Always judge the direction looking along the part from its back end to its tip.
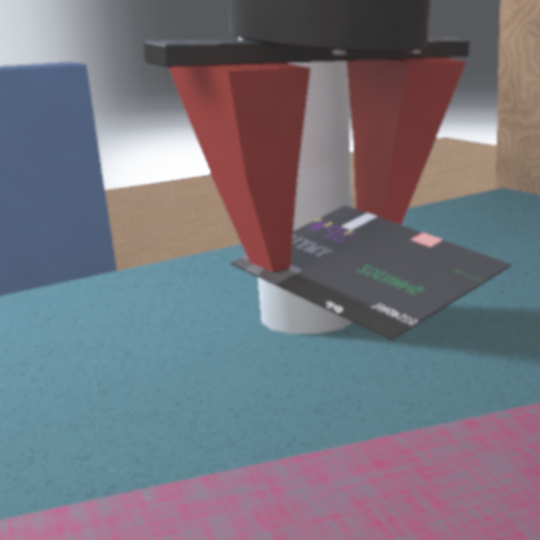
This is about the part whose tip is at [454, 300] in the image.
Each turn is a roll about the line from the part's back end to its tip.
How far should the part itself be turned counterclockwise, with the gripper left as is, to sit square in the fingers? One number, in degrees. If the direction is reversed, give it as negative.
16

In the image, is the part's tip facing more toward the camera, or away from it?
toward
